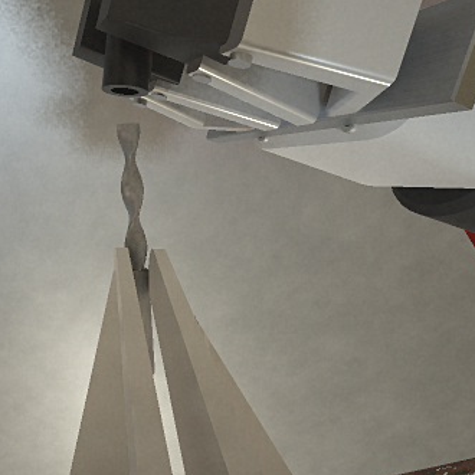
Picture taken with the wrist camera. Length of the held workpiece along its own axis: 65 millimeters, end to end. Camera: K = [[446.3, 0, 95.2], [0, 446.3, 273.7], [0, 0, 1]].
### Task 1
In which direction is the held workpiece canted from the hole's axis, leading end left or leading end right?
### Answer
Left

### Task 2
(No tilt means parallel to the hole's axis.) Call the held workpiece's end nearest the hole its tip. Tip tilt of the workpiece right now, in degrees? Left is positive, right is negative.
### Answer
+10°

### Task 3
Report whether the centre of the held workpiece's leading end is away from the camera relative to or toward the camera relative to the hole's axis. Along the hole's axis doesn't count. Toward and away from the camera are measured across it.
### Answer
Toward

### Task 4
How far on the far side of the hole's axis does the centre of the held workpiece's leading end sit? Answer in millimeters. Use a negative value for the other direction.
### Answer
-4.5

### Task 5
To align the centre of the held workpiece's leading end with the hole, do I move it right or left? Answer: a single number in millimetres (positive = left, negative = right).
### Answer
+1.5

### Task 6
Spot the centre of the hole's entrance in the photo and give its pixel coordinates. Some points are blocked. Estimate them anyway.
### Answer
[124, 91]

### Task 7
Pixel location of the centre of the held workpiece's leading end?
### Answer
[127, 123]

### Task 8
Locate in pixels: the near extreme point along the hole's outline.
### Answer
[125, 87]

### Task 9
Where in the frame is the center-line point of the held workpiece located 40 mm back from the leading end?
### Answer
[138, 285]

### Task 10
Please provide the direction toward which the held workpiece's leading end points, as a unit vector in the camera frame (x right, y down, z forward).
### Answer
[-0.08, -0.98, -0.20]

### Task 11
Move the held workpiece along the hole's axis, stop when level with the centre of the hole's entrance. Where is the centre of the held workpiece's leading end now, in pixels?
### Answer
[131, 87]
